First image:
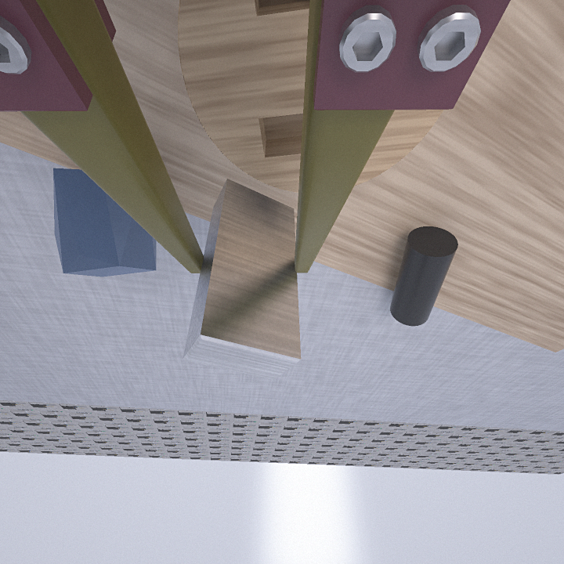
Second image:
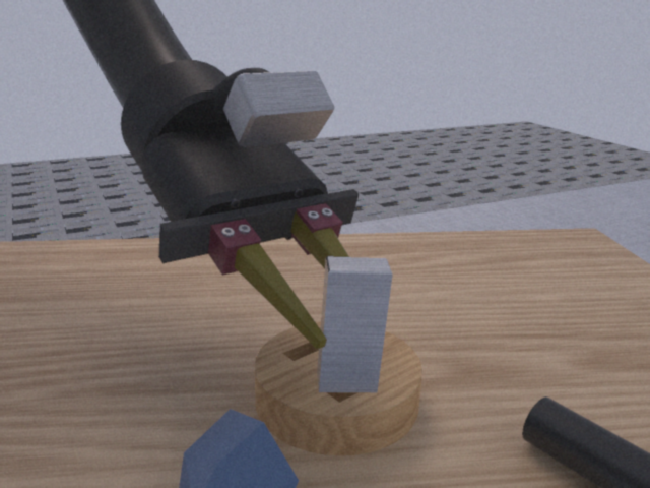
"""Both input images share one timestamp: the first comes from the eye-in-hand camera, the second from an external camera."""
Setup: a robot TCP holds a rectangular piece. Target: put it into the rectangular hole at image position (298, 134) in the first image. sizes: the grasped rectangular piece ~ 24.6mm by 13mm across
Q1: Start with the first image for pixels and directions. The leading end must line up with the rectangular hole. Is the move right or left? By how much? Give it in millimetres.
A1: right, 14.4 mm
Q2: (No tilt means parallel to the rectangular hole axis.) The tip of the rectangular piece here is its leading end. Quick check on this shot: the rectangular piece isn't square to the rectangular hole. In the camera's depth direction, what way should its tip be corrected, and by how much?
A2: Away from the camera, 4°
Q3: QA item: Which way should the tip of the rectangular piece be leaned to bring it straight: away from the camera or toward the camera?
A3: The tip should be leaned 4° away from the camera.
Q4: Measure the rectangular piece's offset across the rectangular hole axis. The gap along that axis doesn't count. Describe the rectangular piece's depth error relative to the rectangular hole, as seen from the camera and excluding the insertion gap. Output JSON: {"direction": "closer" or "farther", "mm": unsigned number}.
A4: {"direction": "farther", "mm": 18.1}
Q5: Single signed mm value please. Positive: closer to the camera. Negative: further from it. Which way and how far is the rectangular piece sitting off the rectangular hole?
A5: -18.1
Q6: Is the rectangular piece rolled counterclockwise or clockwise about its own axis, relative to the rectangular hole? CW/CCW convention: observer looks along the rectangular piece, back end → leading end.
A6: clockwise
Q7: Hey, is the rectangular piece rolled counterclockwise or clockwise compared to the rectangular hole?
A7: clockwise
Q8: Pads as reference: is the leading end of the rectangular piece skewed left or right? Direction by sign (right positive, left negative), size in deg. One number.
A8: -1
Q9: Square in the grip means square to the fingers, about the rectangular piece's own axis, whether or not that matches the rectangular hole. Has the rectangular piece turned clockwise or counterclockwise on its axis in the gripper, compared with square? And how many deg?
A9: clockwise, 29 degrees
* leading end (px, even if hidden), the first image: [253, 206]
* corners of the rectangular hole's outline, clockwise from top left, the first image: [258, 118], [335, 109], [334, 150], [264, 157]
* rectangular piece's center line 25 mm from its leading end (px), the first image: [249, 259]
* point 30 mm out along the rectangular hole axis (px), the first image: [301, 181]
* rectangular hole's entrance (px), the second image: [350, 385]
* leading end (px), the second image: [346, 383]
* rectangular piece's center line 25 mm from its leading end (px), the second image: [351, 334]
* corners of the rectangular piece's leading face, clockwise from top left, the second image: [318, 375], [371, 375], [375, 392], [320, 392]
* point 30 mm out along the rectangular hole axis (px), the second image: [352, 330]
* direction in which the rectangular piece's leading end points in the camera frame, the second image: [-0.07, 0.90, 0.42]
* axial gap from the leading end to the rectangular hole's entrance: 17.0 mm
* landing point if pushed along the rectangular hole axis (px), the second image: [345, 416]
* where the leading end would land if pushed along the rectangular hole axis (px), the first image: [256, 181]
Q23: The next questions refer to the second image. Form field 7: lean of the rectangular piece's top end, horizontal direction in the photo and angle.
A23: Right, 3°
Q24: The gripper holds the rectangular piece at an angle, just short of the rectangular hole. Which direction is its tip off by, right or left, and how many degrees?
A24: Left, 3 degrees
